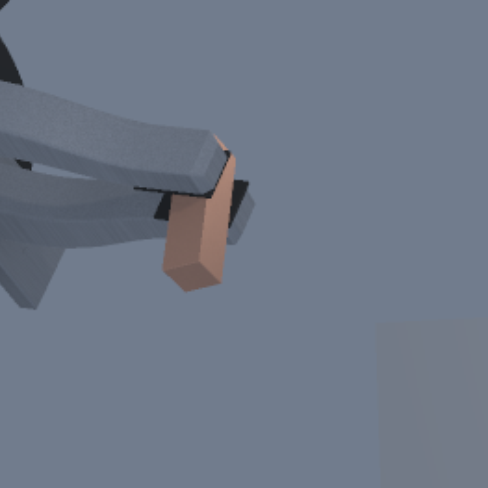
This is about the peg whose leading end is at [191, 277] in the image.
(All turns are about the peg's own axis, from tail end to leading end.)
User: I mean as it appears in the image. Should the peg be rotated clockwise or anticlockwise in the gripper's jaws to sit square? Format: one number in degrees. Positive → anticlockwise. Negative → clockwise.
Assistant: -10
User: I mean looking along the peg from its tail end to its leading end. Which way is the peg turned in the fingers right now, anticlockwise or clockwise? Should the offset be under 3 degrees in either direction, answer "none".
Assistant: Clockwise
